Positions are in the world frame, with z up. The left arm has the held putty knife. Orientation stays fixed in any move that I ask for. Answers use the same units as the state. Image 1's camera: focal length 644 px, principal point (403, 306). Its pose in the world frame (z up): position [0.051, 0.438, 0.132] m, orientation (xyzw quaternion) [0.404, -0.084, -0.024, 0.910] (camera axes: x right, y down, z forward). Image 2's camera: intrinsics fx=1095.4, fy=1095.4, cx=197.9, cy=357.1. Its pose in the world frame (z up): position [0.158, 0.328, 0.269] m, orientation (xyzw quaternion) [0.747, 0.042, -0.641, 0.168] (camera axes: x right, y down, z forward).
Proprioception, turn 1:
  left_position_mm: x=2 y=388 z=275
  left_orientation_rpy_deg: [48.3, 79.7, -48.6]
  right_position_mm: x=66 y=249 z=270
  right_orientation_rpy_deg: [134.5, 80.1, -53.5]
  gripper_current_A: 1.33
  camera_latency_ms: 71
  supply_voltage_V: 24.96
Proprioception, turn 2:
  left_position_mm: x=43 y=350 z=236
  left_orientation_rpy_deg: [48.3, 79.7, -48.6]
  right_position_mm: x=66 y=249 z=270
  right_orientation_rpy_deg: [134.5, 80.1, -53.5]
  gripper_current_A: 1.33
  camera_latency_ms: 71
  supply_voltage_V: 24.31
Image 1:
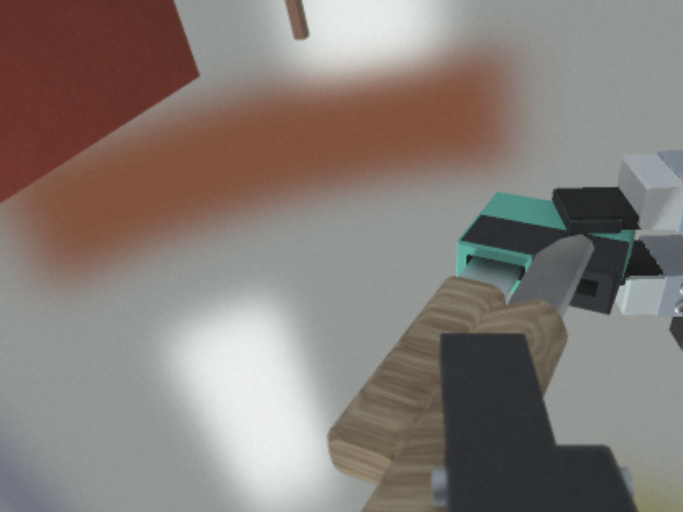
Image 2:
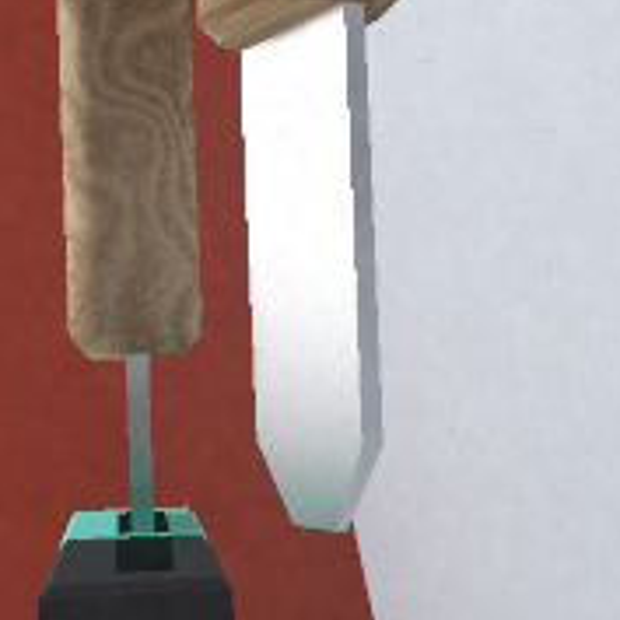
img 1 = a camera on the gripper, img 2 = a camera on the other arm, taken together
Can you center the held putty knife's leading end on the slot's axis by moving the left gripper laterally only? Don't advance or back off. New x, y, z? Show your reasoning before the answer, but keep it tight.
Now at x=43 y=350 z=236
Move by x=-2 y=2 z=16
x: 43 - 2 = 41
y: 350 + 2 = 352
z: 236 + 16 = 252
=> x=41 y=352 z=252

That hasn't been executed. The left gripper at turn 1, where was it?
x=2 y=388 z=275
